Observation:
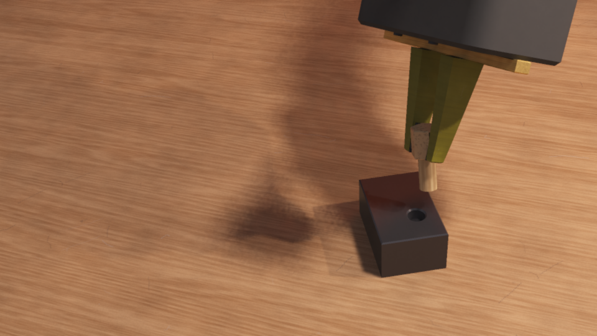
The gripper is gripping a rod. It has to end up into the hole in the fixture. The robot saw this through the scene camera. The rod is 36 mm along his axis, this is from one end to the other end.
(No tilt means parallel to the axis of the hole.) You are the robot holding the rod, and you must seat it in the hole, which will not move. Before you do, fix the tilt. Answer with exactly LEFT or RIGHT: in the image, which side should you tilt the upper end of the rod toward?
RIGHT
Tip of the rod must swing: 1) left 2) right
1
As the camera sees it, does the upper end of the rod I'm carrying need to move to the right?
Yes
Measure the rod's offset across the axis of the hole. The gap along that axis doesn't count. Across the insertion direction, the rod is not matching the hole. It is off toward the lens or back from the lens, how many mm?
Back from the lens, 5.4 mm.
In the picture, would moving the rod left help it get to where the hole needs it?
Yes
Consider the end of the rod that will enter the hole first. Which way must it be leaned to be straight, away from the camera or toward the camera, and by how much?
Away from the camera, 16°
